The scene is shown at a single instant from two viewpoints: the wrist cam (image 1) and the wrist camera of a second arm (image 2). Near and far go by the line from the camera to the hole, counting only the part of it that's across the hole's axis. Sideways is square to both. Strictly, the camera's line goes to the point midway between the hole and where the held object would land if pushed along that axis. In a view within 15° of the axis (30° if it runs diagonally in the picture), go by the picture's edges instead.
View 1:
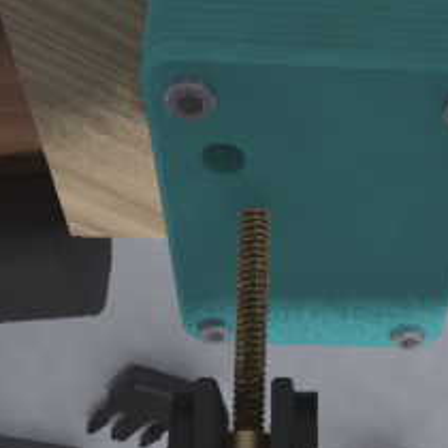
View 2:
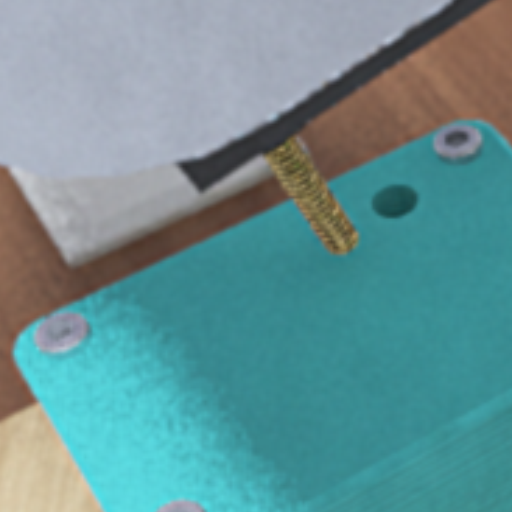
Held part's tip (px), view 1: (254, 214)
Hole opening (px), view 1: (222, 159)
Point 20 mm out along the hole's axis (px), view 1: (212, 301)
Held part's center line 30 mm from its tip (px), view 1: (247, 443)
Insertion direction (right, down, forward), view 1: [0.01, -0.90, 0.44]
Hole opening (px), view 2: (395, 201)
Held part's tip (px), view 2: (343, 242)
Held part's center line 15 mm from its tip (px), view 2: (286, 156)
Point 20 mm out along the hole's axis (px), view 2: (348, 69)
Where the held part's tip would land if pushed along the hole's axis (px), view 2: (346, 251)
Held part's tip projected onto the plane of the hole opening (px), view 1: (255, 204)

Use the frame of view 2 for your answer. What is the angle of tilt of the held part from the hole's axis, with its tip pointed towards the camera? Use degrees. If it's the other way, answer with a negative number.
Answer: -2.4

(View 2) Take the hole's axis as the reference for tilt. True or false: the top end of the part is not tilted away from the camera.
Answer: True

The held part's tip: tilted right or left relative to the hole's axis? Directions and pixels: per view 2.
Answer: Right

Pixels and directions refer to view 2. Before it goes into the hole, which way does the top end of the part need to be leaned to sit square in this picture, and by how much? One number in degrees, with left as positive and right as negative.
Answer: -7.9°

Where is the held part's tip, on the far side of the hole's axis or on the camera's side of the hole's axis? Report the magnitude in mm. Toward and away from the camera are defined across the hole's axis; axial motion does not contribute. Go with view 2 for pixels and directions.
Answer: Camera's side, 5.4 mm

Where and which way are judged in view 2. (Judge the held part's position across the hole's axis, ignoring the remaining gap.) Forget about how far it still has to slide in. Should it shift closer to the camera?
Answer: No

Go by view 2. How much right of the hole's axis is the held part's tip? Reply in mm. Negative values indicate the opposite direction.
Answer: -7.0
